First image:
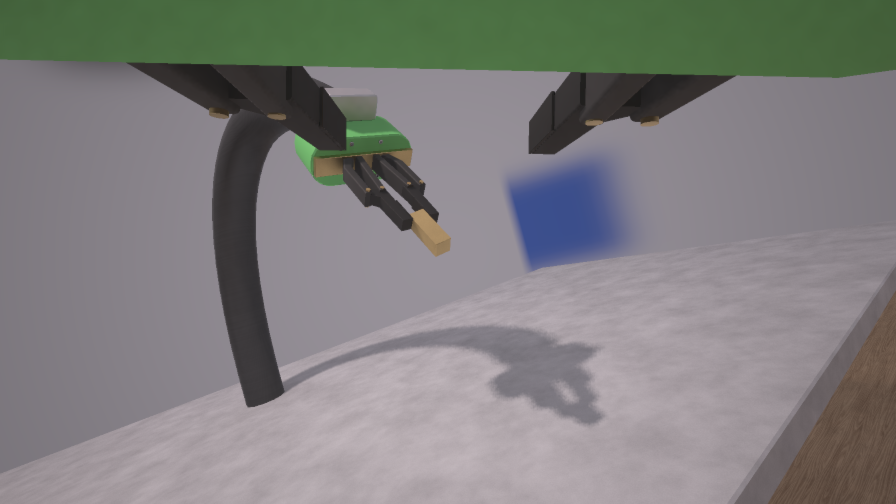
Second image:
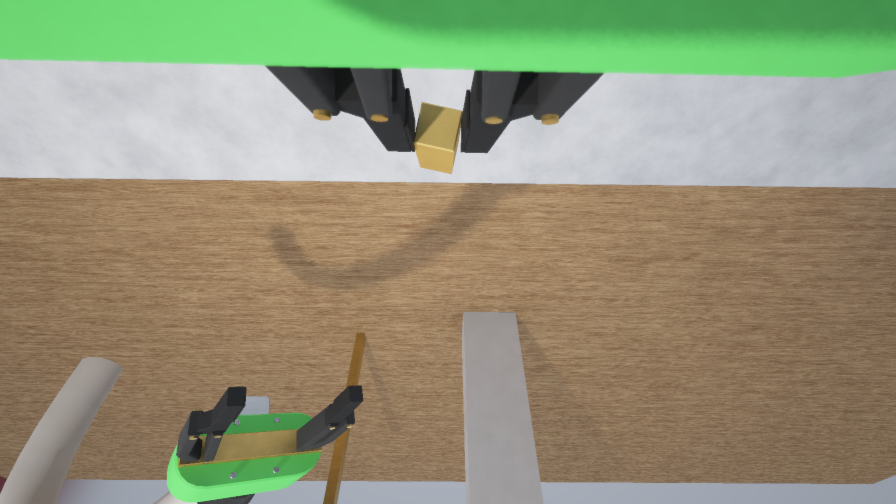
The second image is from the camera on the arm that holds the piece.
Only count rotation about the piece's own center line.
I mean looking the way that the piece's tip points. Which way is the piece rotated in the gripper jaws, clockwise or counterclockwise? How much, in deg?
clockwise, 12°

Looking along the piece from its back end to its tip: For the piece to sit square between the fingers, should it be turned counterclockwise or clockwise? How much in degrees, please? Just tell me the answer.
counterclockwise, 12°

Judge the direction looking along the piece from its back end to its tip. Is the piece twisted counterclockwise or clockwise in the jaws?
clockwise

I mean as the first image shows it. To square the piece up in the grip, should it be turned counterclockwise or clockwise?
clockwise
